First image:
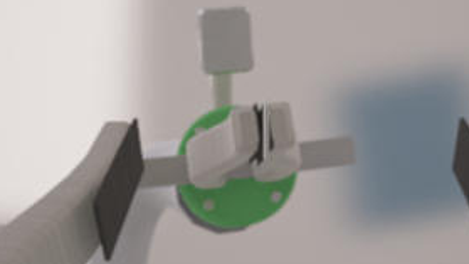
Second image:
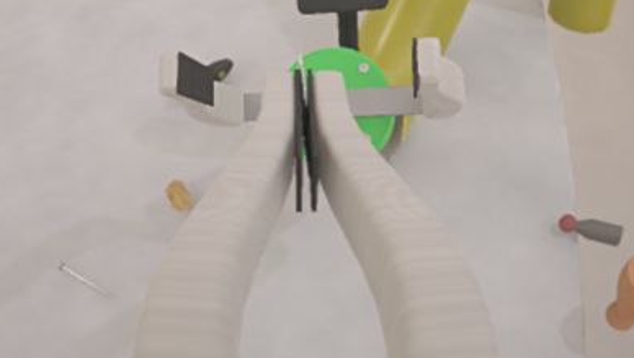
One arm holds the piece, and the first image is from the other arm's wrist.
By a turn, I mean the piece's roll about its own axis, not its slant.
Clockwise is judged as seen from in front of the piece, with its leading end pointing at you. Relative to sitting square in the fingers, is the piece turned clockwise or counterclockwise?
Clockwise
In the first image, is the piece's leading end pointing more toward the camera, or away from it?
Toward
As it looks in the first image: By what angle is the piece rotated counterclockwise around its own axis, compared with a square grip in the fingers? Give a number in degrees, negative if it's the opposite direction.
-7
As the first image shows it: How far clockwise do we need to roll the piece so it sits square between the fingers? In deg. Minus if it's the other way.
-7
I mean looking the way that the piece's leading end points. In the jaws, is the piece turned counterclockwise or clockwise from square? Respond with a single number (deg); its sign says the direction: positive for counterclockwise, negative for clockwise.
7
